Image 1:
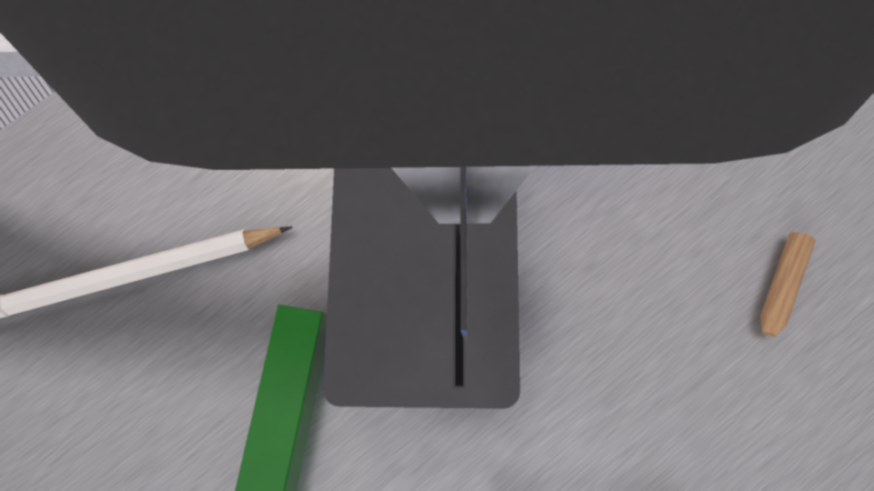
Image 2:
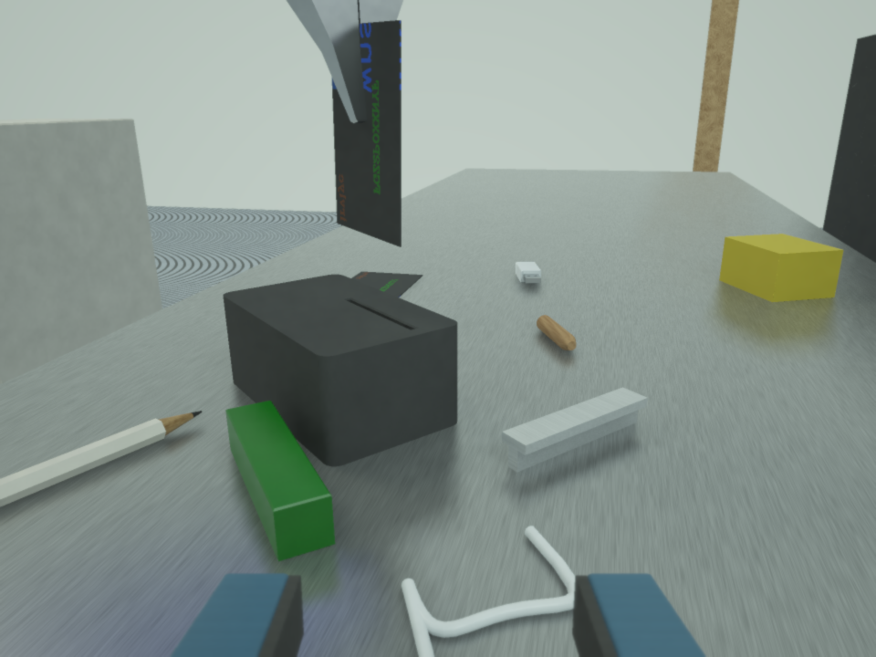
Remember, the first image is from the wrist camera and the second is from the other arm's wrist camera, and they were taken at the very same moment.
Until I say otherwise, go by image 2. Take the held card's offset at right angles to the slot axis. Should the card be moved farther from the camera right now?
No
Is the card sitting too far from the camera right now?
Yes
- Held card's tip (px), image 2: [367, 234]
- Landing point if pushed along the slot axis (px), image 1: [466, 270]
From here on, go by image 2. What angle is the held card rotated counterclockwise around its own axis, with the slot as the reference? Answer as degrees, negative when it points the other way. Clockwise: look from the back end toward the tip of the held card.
0
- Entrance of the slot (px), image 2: [378, 312]
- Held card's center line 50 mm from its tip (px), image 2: [364, 117]
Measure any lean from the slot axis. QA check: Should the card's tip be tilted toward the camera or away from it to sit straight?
The tip should be tilted 2° toward the camera.
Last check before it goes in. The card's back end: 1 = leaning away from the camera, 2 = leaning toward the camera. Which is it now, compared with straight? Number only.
2
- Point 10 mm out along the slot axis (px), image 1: [458, 298]
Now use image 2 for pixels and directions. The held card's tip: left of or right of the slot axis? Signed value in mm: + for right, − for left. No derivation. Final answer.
-3.7
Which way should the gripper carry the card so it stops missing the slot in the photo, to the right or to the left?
It should carry it to the right.
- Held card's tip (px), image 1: [465, 250]
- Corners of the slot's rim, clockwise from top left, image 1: [455, 224], [463, 224], [463, 386], [454, 385]
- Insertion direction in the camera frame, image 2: [0.01, 0.95, 0.33]
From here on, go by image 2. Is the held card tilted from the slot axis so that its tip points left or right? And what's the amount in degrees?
Left, 1 deg
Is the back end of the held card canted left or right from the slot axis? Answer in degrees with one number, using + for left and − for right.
-1
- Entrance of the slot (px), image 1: [459, 302]
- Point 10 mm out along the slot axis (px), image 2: [377, 291]
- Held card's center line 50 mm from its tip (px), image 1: [464, 212]
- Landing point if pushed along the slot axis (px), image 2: [370, 305]
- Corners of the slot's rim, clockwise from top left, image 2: [345, 299], [350, 298], [416, 327], [411, 329]
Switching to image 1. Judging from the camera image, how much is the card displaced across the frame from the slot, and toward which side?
2.6 mm toward the right
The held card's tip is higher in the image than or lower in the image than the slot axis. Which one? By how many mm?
Higher, 11.3 mm
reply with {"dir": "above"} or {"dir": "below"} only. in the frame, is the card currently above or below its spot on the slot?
{"dir": "above"}
